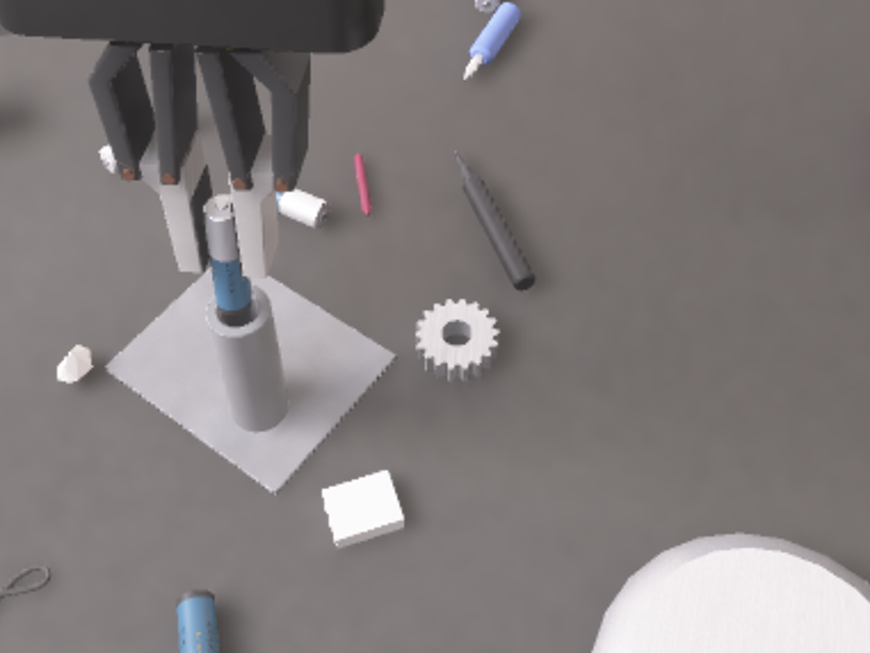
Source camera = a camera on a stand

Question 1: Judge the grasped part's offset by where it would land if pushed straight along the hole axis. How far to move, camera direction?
1.9 mm away from the camera.
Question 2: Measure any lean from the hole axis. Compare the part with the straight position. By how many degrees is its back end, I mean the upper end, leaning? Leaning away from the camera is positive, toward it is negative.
+7°
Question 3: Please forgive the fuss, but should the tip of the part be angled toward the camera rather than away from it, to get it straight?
No
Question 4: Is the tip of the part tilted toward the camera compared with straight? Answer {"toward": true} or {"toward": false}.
{"toward": true}
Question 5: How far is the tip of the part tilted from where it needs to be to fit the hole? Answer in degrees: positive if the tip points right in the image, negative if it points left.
-4°
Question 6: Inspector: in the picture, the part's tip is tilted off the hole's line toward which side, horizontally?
Left
